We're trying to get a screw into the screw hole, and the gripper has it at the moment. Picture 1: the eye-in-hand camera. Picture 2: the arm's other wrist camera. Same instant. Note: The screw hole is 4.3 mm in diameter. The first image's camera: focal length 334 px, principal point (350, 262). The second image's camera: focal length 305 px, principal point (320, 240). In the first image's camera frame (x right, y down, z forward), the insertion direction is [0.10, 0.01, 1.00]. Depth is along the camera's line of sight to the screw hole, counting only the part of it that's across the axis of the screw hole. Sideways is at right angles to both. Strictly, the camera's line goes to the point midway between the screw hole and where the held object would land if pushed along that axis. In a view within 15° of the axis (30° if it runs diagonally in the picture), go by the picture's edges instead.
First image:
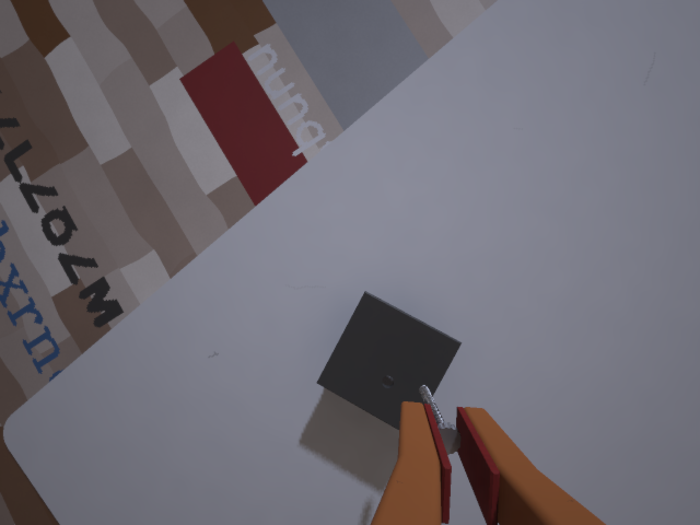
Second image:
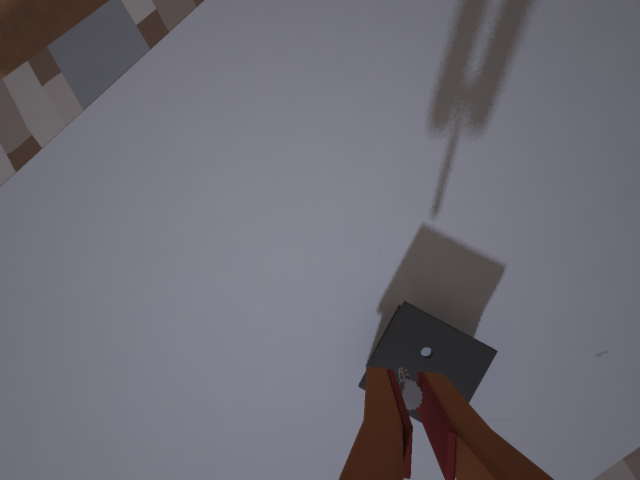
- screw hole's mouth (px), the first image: (387, 382)
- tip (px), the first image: (423, 389)
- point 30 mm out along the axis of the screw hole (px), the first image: (389, 422)
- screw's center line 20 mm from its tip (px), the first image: (442, 430)
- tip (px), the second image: (402, 371)
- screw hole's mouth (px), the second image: (426, 352)
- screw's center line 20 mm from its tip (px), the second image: (407, 390)
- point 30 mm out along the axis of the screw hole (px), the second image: (454, 392)
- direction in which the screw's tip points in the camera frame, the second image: [0.20, 0.16, 0.97]
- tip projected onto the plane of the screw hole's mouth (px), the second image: (397, 357)
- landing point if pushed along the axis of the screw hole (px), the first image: (419, 376)

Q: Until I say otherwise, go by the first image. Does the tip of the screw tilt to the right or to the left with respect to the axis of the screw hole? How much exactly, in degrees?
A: left, 4.6°

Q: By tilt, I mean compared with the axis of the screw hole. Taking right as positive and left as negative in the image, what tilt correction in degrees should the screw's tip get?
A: 4.6°

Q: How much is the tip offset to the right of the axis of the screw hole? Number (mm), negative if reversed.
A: +11.0

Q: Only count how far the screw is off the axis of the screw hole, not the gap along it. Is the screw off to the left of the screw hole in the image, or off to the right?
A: It's off to the right.

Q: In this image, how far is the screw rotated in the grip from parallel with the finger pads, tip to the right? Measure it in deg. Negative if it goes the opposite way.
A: -6.6

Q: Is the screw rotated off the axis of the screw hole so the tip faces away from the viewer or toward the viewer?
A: toward

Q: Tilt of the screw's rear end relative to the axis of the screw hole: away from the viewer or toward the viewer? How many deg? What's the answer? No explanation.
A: away, 9.4°
